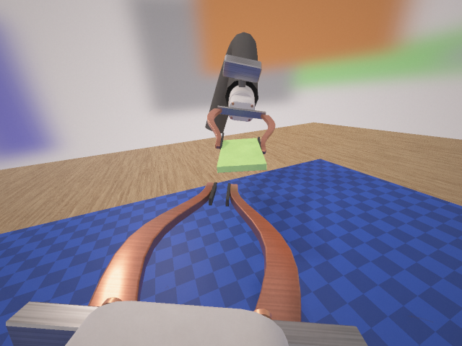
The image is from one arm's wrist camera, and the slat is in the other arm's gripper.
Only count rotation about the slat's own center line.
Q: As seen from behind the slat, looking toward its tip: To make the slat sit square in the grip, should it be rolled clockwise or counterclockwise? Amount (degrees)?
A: Counterclockwise, 11 deg

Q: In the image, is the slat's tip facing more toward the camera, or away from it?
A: Toward

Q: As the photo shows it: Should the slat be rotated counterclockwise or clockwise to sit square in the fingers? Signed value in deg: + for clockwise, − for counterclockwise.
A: 11
